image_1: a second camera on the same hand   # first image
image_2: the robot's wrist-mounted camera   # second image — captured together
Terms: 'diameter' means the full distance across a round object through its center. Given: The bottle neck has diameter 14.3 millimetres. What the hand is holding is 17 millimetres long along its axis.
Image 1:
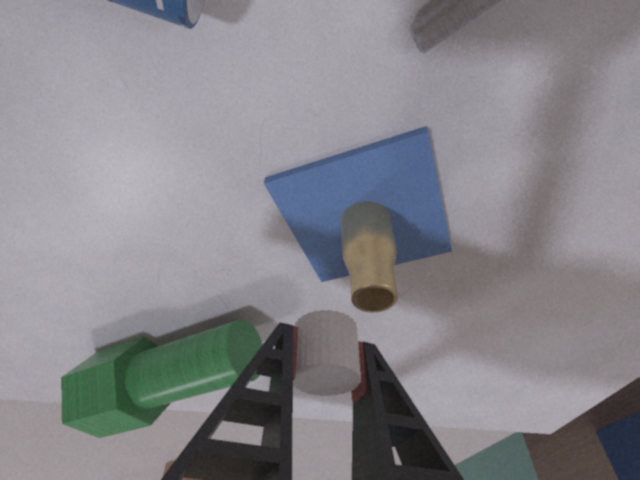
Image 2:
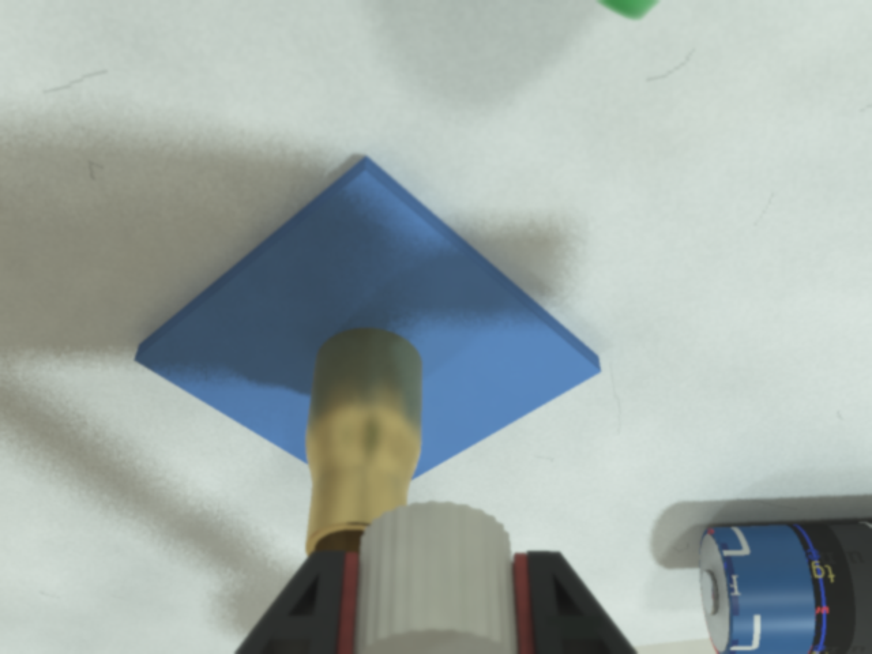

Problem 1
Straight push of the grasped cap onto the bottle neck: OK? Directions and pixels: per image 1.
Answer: Not yet. Shift the grasped cap 15.4 mm right and 5.1 mm closer to the camera. Then slide it straight on.
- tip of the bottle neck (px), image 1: [374, 299]
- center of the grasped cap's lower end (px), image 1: [325, 328]
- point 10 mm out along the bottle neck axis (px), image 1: [377, 327]
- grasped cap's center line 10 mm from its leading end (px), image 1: [325, 358]
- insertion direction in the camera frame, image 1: [0.00, -0.69, 0.72]
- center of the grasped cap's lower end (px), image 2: [435, 544]
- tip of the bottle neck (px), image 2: [355, 552]
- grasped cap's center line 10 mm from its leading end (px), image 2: [435, 616]
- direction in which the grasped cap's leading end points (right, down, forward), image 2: [0.00, -0.69, 0.72]
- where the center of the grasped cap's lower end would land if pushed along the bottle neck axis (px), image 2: [435, 504]
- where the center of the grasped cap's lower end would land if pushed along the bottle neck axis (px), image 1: [325, 311]
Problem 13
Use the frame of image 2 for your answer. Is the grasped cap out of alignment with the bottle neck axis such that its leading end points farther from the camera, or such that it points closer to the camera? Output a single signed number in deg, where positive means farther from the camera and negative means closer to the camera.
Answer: 0
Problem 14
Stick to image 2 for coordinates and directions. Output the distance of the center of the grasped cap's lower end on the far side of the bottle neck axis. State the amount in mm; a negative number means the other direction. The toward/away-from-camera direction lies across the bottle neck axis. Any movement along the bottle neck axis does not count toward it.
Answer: -12.1
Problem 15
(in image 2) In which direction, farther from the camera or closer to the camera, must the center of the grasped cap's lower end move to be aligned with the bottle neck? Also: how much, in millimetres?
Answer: 12.1 mm farther
